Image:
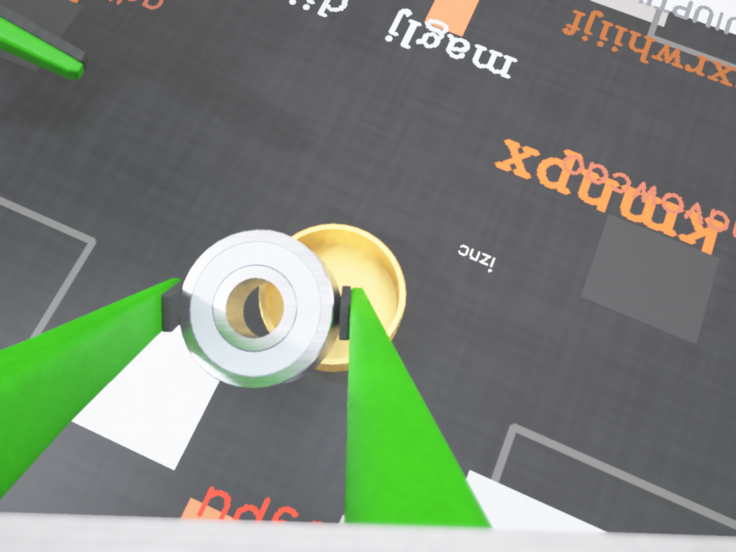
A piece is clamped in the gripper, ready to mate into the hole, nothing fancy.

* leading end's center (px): (270, 310)
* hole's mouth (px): (332, 291)
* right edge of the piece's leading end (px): (342, 310)
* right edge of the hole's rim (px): (399, 292)
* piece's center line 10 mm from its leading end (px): (256, 308)
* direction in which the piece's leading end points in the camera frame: [0.11, 0.12, 0.99]
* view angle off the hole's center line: 14 degrees

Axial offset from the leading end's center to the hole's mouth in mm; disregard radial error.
Unclear when looking along the axis: roughly 10 to 25 mm. A side view would help.
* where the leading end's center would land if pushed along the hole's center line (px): (277, 320)

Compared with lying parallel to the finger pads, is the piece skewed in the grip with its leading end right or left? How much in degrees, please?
9 degrees right

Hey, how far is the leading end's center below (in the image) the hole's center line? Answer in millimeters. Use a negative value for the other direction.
7.5

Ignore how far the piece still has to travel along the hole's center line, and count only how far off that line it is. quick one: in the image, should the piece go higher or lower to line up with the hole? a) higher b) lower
a

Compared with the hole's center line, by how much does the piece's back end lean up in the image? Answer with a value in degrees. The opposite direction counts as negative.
-9

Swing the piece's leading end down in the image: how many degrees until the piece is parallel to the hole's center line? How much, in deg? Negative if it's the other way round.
9
